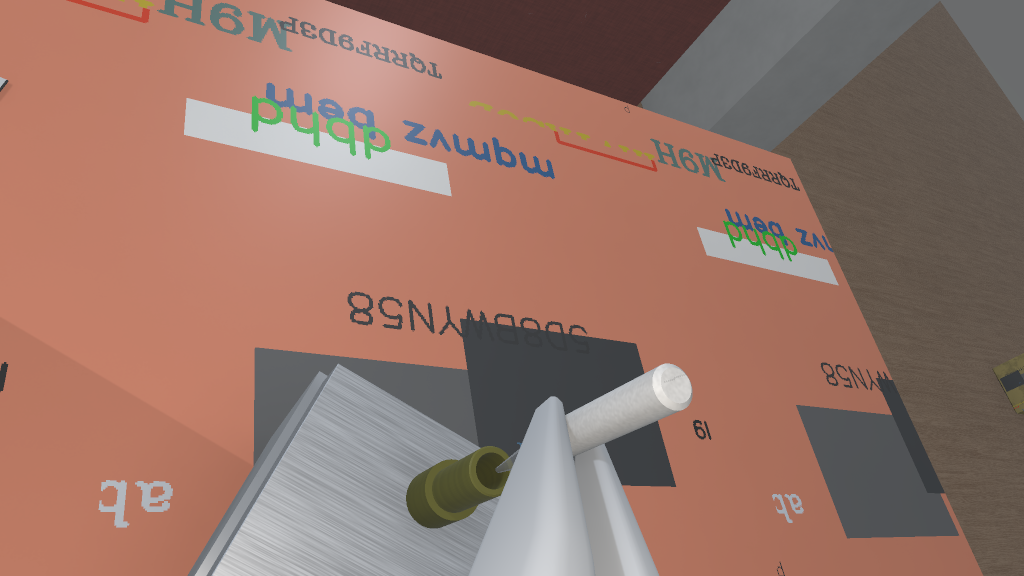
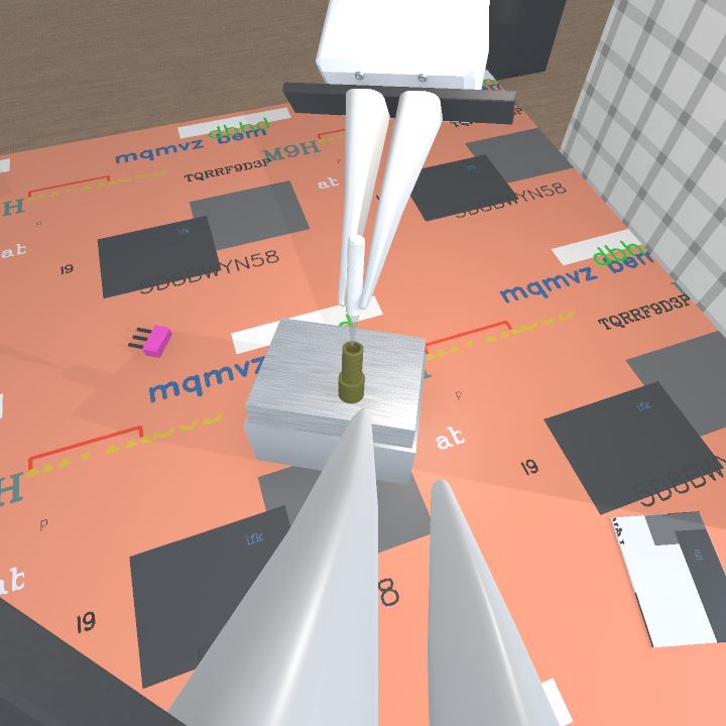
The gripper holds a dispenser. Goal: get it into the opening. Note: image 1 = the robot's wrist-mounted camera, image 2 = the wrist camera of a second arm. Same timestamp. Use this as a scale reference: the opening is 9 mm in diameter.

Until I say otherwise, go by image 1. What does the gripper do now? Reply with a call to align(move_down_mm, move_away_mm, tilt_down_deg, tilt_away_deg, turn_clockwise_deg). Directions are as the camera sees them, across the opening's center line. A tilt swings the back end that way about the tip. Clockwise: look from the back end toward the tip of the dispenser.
align(-0.4, -0.2, 0, 0, 0)
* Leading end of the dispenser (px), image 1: x=497, y=470
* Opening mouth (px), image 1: x=492, y=470
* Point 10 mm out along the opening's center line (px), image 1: x=510, y=462
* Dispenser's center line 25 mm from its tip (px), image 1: x=546, y=446
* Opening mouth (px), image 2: x=352, y=347
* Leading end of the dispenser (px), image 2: x=352, y=345
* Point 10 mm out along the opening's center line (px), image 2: x=353, y=335
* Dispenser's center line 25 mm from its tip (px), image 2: x=353, y=312
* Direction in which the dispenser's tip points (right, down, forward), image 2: [-0.04, 0.69, 0.72]
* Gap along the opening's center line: 2.2 mm
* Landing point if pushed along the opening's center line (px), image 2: x=352, y=347
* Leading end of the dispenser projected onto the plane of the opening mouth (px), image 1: x=494, y=471
